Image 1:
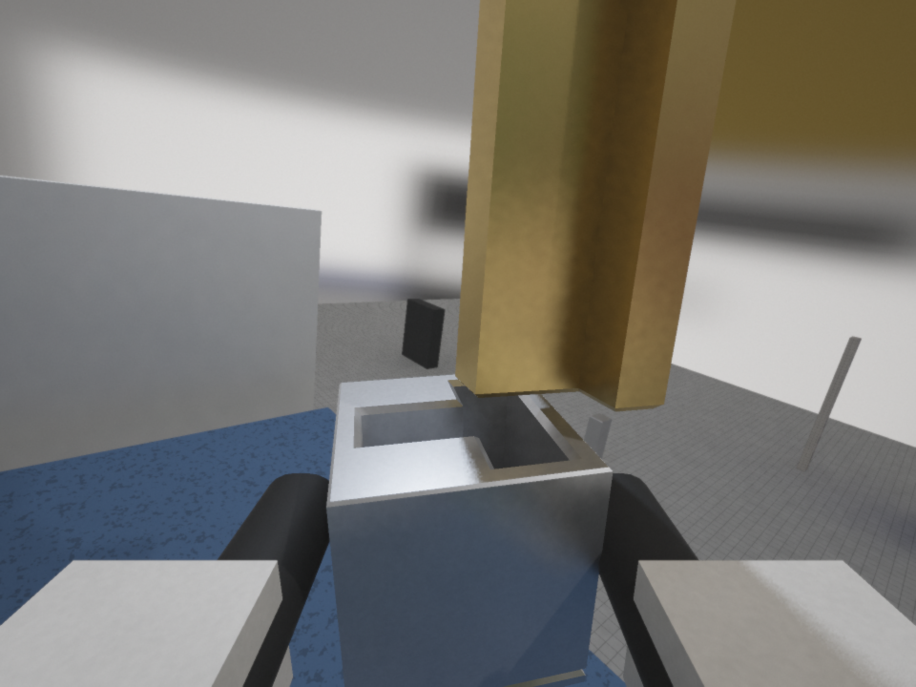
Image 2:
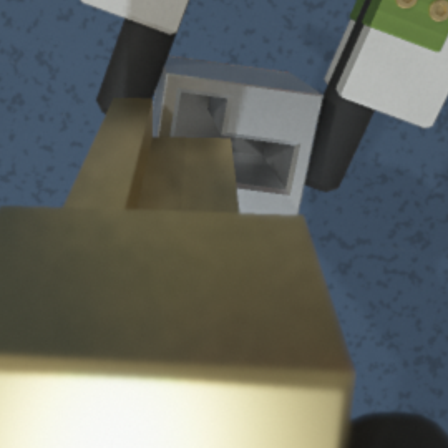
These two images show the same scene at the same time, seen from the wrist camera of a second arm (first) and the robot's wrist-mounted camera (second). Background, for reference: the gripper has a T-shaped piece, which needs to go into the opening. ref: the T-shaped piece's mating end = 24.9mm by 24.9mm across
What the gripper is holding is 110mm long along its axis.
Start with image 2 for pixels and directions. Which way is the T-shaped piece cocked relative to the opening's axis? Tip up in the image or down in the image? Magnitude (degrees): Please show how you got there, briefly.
Tip at [171, 154]
50 mm back along its center line: [159, 250]
If it were straight, that would be at [187, 230]
The difference has a component of 20.3 px down in the image
At about 6.07 px/mm, that's 20.3 / 6.07 = 3.3 mm
Its tail end leans asin(3.3 / 50) = 4° that way, so its tip points up in the image
=> 4° up
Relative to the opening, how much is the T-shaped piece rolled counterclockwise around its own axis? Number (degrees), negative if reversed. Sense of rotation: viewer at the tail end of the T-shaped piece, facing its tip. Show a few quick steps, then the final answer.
Across its tip, its midline runs from [118, 152] to [225, 155]
Matched to the opening, that would run from [119, 146] to [224, 162]
So it's rolled about 8° counterclockwise
=> +8
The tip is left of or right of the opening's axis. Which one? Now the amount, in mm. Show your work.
Tip at [171, 154], opening at [231, 160]
Gap along the axis ≈ 4.3 mm
Pushed straight in, it lands at [170, 149]
Its miss has a component of 61.1 px left
Scale that way ≈ 4.49 px/mm
Offset = 61.1 / 4.49 = 13.6 mm
=> 13.6 mm left
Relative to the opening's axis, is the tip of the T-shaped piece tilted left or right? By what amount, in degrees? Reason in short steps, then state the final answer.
Tip at [171, 154]
50 mm back along its center line: [159, 250]
If it were straight, that would be at [187, 230]
The difference has a component of 27.2 px left
At about 6.44 px/mm, that's 27.2 / 6.44 = 4.2 mm
Its tail end leans asin(4.2 / 50) = 5° that way, so its tip points right
=> 5° right
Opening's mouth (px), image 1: [450, 417]
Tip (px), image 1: [539, 386]
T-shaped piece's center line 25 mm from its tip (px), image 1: [557, 219]
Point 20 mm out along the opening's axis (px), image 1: [451, 288]
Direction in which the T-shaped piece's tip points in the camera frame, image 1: [-0.06, 0.97, 0.22]
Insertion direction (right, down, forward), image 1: [-0.01, 0.95, 0.31]
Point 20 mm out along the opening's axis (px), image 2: [244, 185]
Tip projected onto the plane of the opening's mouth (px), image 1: [537, 411]
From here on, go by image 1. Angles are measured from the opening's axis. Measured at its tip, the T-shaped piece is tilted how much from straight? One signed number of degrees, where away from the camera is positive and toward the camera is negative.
-6°
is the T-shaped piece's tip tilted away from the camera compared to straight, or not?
no
